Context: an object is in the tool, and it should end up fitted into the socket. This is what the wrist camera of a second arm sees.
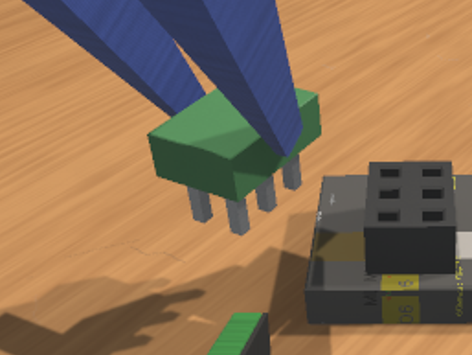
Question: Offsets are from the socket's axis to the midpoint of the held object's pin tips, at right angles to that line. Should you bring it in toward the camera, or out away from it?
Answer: Out away from it

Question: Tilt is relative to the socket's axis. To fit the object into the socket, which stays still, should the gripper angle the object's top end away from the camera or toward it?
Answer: Angle the top end 3 degrees away from the camera.

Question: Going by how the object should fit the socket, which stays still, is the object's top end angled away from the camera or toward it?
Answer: The top end is angled 3 degrees toward the camera.

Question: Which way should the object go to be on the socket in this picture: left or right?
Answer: right

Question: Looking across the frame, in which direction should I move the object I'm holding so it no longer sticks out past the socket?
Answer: To the right.

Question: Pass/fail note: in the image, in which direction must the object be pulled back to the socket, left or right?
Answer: Right

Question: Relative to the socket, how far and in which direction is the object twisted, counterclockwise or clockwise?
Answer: It's twisted 28° clockwise.
